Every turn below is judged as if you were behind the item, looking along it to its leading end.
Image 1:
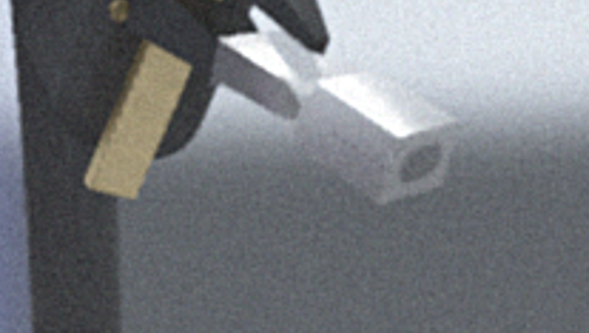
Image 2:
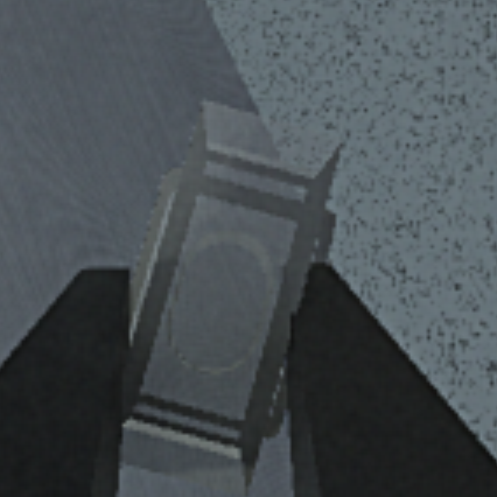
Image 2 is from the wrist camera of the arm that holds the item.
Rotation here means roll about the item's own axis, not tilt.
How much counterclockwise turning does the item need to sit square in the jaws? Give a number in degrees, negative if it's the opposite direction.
16.3
